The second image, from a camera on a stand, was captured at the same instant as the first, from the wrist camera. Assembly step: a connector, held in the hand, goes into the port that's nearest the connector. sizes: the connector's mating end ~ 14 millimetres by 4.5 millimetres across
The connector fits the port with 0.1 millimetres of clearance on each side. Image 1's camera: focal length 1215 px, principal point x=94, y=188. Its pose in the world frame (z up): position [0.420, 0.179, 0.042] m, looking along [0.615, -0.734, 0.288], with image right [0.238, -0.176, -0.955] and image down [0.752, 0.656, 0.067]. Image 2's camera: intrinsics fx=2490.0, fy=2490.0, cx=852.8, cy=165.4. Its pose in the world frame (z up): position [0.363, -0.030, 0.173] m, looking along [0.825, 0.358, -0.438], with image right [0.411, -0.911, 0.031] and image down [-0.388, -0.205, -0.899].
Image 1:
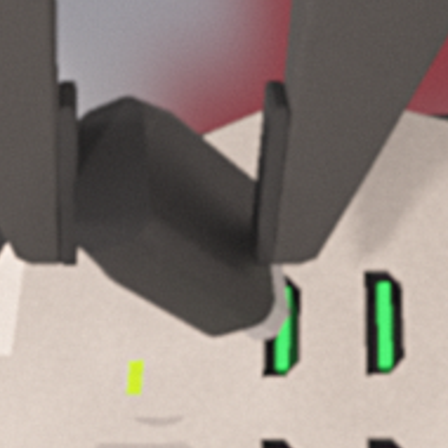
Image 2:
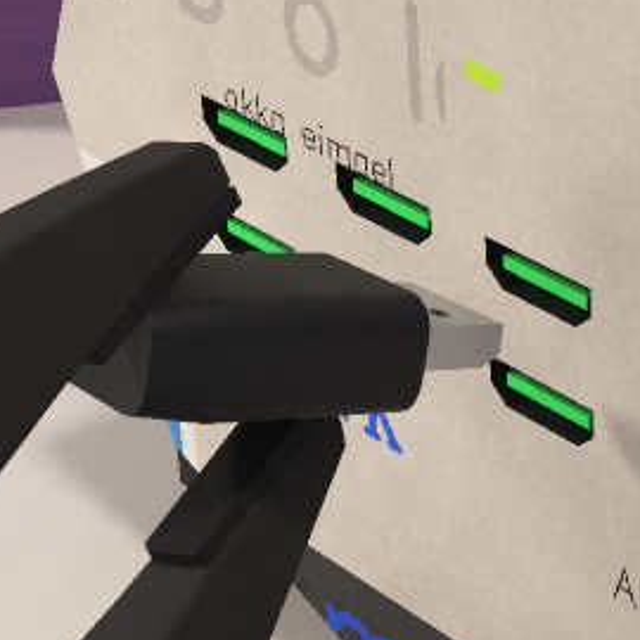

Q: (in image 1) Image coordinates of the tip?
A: x=268, y=282
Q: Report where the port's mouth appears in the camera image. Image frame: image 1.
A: x=282, y=324
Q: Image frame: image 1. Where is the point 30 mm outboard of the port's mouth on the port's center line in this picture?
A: x=238, y=203
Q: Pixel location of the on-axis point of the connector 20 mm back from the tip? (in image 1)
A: x=181, y=222
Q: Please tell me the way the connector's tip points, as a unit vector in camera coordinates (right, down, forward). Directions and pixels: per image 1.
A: [0.57, 0.38, 0.73]
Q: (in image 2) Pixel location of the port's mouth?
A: x=537, y=285
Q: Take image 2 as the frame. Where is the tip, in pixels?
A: x=454, y=327
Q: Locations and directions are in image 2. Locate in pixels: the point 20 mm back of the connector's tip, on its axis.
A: x=253, y=334
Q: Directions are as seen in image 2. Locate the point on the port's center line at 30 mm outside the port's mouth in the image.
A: x=261, y=410
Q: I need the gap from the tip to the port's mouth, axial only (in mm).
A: 10.3
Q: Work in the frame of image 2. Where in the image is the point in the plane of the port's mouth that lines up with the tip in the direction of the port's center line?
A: x=543, y=287
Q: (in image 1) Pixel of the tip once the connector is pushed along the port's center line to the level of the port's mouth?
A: x=281, y=319
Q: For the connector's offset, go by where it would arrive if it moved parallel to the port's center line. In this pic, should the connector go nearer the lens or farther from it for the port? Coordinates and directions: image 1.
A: Nearer
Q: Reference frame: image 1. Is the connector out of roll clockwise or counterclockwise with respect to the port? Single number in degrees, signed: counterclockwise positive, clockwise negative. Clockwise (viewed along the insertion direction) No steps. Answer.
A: 6
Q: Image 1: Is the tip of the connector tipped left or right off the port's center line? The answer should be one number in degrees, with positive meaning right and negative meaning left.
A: 19
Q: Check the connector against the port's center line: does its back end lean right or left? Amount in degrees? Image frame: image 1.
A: 19° left
